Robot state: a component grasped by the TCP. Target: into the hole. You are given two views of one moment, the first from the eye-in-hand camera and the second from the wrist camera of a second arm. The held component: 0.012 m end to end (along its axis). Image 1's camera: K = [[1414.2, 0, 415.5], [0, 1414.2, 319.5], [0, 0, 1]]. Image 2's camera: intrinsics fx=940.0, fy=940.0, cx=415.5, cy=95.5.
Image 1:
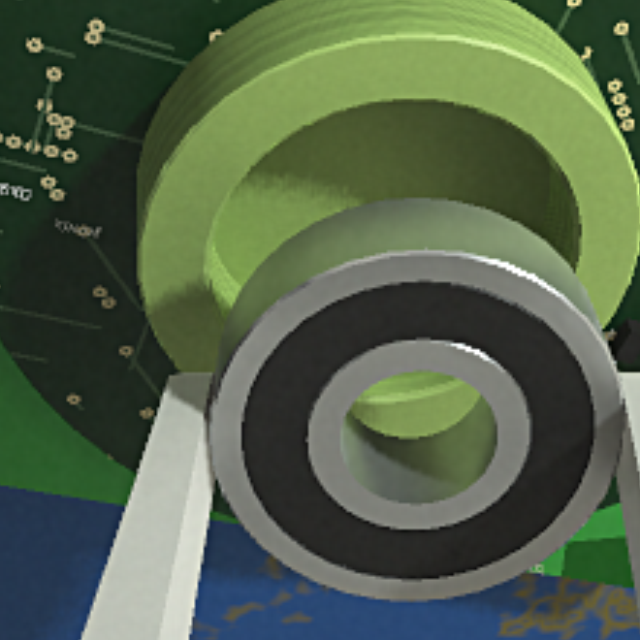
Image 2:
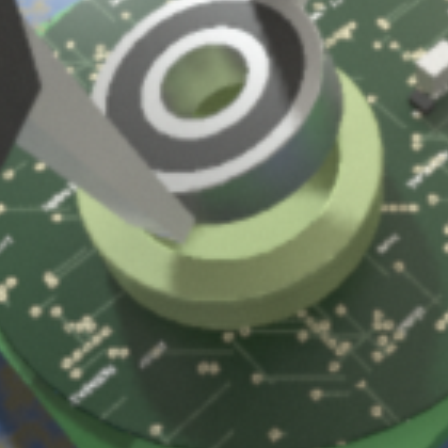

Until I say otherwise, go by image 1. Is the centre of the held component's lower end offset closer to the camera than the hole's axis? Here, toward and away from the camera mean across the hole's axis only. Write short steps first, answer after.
Image 1: leading end at (411, 375), hole at (395, 263)
Image 2: leading end at (231, 120), hole at (230, 157)
Let g be the gap along the axis, d the offset away from image 1's camera, and s the offset to the right in image 1
s ≈ -1.1 mm
In image 1 it looks 11.4 mm out along the axis: 0.62 g + 0.78 d = 11.4
In image 2 it looks 6.1 mm out along the axis: 0.54 g - 0.43 d + 0.72 s = 6.1
Solving: g = 14.9 mm, d = 2.7 mm
Answer: no

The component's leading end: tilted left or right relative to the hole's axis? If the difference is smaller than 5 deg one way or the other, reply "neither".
neither

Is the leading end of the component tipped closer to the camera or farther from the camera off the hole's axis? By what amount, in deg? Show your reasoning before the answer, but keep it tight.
Leading end at (411, 375)
10 mm back along its center line: (418, 429)
If it were straight, that would be at (427, 445)
The difference has a component of 15.9 px closer to the camera
At about 7.36 px/mm, that's 15.9 / 7.36 = 2.2 mm
Its rear end leans asin(2.2 / 10) = 13° that way, so its leading end points farther from the camera
Answer: farther, 13 deg

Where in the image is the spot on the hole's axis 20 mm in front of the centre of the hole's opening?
(425, 387)

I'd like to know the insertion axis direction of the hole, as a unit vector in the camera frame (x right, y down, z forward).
[-0.16, -0.63, 0.76]

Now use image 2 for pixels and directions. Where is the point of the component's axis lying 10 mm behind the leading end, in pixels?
(208, 86)

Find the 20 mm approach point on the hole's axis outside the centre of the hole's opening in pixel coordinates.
(213, 95)

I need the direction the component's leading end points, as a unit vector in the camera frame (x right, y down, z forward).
[0.21, 0.55, 0.81]

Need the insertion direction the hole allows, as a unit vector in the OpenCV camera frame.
[-0.02, 0.57, 0.82]

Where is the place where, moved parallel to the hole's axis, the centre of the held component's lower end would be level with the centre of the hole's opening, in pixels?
(243, 165)

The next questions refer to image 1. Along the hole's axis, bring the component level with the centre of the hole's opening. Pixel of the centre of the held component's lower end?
(390, 284)

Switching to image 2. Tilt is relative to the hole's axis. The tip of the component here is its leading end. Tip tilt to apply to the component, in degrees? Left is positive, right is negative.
+12°

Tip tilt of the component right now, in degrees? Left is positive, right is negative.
-12°
